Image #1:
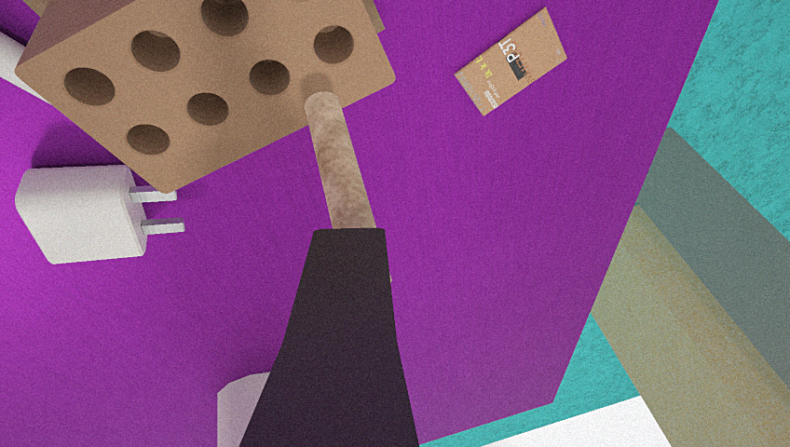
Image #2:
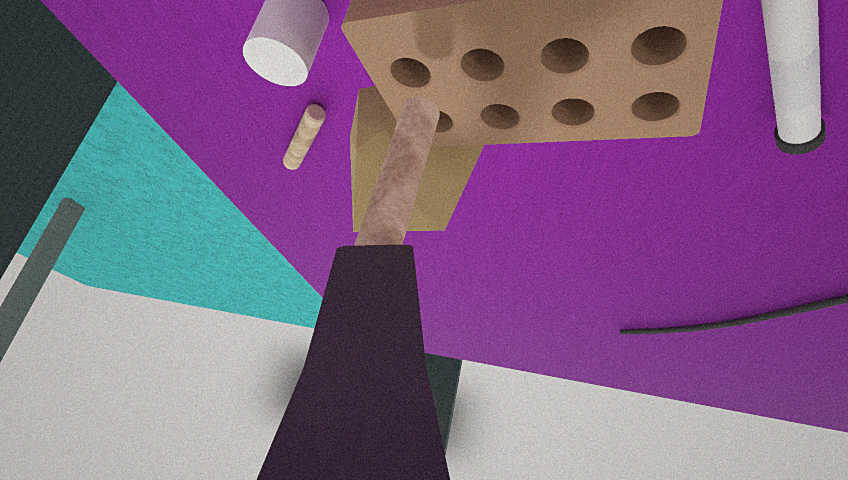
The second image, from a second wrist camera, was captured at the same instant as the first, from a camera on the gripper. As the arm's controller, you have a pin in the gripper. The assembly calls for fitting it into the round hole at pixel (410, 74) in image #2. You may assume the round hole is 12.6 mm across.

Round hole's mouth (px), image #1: [334, 46]
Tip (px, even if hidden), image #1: [321, 103]
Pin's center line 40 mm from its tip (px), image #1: [350, 212]
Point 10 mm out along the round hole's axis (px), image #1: [339, 63]
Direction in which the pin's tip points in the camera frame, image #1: [-0.26, -0.81, 0.52]
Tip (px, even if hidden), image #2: [421, 108]
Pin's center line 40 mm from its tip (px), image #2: [383, 228]
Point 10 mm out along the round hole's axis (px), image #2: [402, 100]
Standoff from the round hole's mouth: 18 mm
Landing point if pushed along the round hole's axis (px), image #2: [434, 60]
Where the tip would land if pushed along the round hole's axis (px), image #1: [313, 71]
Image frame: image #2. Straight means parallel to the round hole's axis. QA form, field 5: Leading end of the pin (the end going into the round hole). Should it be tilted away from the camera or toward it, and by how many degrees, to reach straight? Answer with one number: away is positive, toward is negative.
-8°
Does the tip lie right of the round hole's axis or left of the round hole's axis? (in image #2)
Right
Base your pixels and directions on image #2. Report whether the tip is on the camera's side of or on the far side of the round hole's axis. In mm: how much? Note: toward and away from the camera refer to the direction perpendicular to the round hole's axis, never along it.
Camera's side, 9 mm
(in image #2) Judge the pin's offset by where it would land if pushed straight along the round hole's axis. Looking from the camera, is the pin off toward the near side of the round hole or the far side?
Near side
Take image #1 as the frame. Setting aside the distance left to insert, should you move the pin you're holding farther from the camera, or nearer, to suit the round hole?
Nearer
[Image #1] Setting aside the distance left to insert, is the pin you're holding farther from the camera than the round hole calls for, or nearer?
Farther
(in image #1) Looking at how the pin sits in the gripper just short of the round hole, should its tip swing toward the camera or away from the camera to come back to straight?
Its tip should swing 8° away from the camera.
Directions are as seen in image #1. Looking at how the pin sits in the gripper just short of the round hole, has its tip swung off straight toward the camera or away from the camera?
Its tip has swung 8° toward the camera.
